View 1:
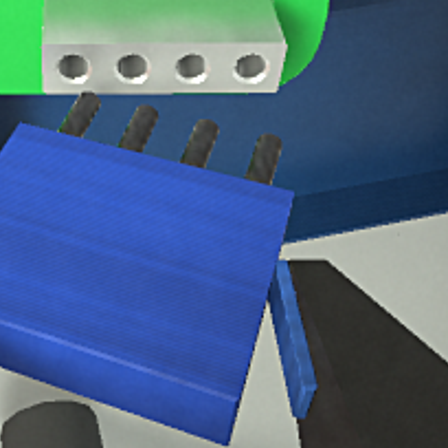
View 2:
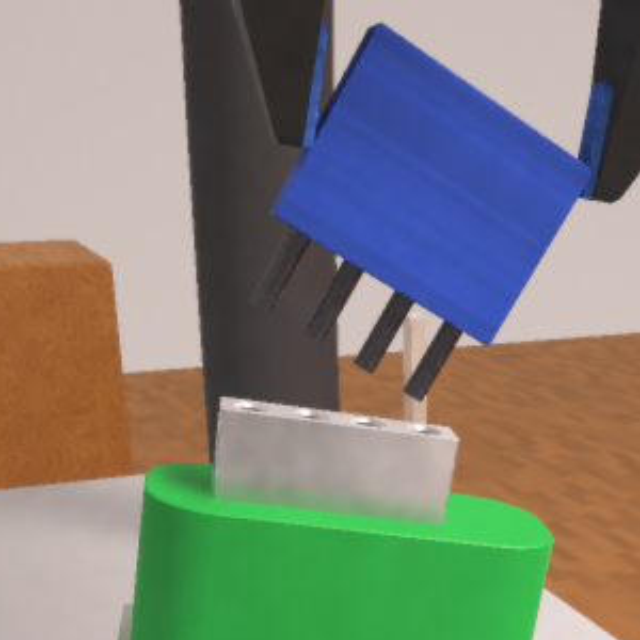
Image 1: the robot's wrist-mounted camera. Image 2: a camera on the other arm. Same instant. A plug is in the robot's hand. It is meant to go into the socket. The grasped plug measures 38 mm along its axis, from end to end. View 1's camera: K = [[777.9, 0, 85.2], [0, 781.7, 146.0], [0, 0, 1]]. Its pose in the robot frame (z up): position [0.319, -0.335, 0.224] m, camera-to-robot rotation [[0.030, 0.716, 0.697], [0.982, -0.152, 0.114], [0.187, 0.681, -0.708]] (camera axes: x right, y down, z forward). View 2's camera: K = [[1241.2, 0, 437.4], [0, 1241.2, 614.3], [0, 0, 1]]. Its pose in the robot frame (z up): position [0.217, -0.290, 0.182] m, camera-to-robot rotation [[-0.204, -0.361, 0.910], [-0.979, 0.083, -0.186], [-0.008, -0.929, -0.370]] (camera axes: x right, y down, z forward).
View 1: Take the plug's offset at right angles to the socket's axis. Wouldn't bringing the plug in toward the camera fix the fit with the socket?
Yes
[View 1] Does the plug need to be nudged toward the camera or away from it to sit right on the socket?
Toward it
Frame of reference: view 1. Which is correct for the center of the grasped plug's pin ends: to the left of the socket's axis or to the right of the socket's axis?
right
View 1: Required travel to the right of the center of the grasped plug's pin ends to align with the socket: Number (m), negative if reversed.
-0.001
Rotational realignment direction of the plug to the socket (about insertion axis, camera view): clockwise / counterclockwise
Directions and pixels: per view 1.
clockwise
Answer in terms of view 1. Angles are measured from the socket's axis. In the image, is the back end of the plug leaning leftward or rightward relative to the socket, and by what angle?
Leftward, 21.6°
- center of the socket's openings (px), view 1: (162, 69)
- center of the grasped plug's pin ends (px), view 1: (176, 121)
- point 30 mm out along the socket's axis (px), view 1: (184, 243)
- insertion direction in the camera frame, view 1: [-0.01, -0.69, 0.72]
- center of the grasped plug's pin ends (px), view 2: (338, 353)
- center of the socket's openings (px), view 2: (340, 418)
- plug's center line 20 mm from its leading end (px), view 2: (413, 221)
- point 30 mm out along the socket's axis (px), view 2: (373, 191)
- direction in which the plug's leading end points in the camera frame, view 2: [-0.52, 0.83, 0.22]
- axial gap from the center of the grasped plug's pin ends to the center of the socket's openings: 0.008 m
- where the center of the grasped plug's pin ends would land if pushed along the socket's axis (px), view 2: (329, 414)
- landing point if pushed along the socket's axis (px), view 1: (171, 79)
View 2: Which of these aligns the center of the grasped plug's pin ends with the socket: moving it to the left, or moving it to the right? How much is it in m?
0.002 m right
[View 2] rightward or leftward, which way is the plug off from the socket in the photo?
leftward
